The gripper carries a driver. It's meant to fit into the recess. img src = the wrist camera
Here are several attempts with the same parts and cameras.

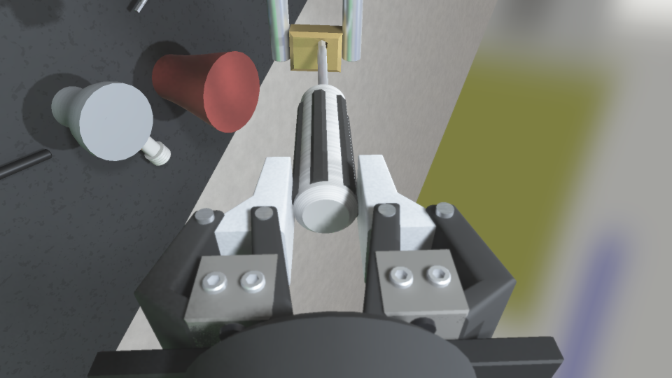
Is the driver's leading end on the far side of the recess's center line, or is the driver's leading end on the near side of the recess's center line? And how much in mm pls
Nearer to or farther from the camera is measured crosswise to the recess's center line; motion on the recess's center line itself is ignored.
near side, 1.3 mm
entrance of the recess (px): (323, 45)
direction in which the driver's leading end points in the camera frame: [-0.04, -0.64, 0.77]

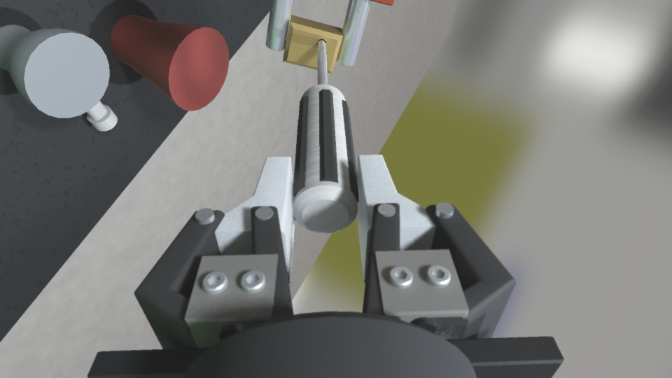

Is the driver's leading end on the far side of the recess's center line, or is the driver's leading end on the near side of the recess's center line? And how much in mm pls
far side, 0.3 mm

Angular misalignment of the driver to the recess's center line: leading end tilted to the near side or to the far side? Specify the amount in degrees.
0°
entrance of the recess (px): (321, 43)
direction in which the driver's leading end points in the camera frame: [-0.04, -0.64, 0.77]

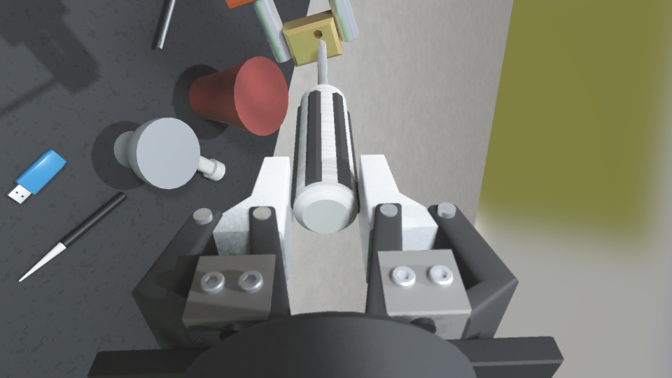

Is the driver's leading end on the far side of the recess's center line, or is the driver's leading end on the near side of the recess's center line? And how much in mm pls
far side, 1.4 mm

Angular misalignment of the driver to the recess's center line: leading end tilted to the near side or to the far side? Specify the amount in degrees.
far side, 3°
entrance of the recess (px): (317, 34)
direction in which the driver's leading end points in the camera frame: [-0.04, -0.64, 0.77]

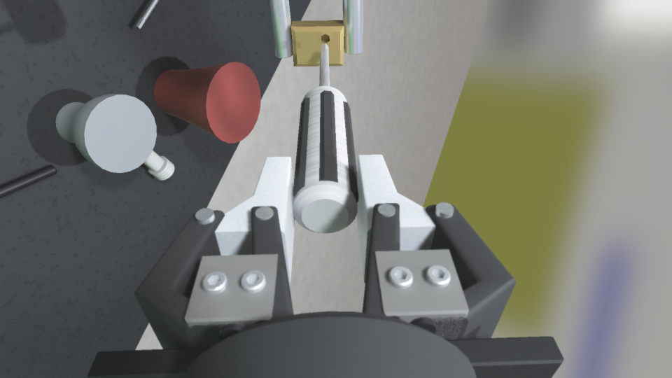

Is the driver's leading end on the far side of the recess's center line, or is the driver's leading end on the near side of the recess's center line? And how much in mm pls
far side, 2.8 mm

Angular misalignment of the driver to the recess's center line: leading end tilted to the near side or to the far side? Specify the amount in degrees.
near side, 2°
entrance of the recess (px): (325, 38)
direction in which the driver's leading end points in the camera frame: [-0.02, -0.63, 0.78]
